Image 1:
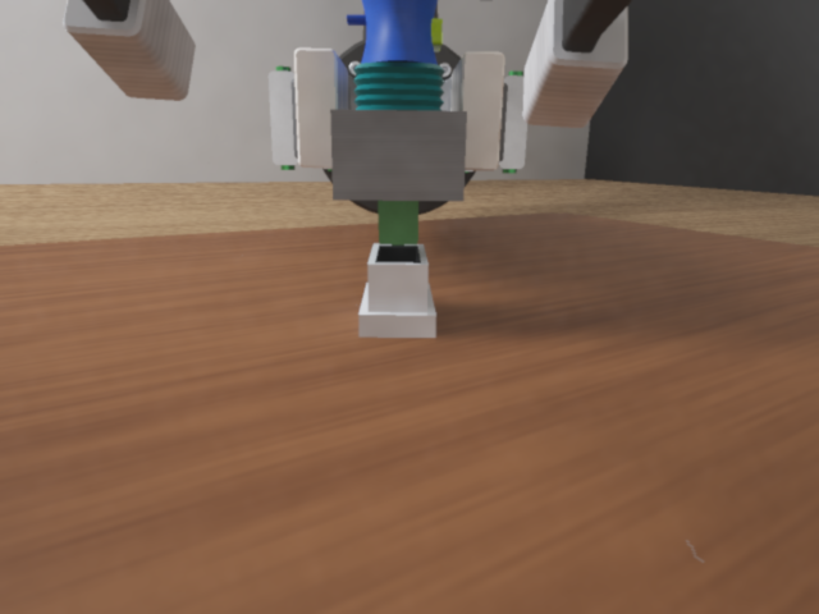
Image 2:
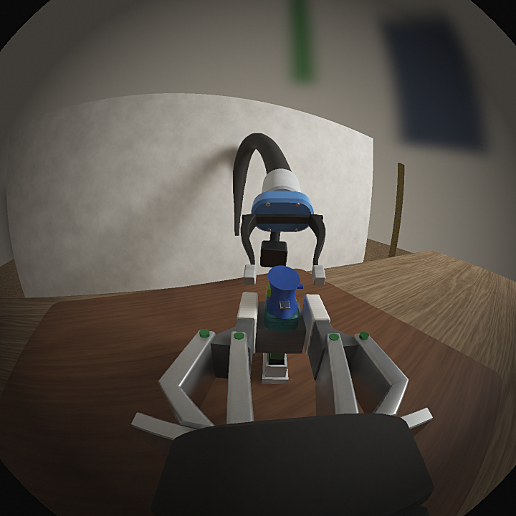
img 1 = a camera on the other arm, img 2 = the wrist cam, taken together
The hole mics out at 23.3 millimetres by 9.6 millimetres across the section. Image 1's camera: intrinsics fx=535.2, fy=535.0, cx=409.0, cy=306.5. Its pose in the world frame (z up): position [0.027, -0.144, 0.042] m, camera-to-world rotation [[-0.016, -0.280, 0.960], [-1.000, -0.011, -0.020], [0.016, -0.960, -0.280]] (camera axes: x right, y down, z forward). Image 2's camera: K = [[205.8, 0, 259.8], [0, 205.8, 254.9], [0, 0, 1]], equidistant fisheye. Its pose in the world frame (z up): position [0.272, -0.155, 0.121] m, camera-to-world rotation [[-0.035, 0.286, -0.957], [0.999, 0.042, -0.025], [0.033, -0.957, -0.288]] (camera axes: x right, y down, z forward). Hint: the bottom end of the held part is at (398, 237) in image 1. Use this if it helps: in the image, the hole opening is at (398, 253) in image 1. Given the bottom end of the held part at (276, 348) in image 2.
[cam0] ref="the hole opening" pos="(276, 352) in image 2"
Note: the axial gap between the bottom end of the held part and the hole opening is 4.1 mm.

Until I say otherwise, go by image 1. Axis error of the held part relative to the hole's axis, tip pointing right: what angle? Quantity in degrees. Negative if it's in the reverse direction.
0
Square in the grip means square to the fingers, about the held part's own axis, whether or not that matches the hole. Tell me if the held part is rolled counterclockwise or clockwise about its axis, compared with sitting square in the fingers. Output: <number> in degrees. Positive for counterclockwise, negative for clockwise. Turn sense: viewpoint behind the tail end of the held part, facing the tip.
0
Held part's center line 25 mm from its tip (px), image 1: (399, 133)
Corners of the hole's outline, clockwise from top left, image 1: (381, 245), (415, 245), (418, 262), (377, 262)
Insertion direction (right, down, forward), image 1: [-0.02, 0.96, 0.28]
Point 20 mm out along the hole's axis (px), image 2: (278, 331)
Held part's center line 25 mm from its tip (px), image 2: (279, 319)
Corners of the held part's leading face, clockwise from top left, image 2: (270, 338), (282, 338), (283, 359), (270, 359)
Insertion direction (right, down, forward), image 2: [-0.03, 0.96, 0.29]
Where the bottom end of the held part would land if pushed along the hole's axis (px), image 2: (276, 352)
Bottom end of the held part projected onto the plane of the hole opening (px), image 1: (398, 253)
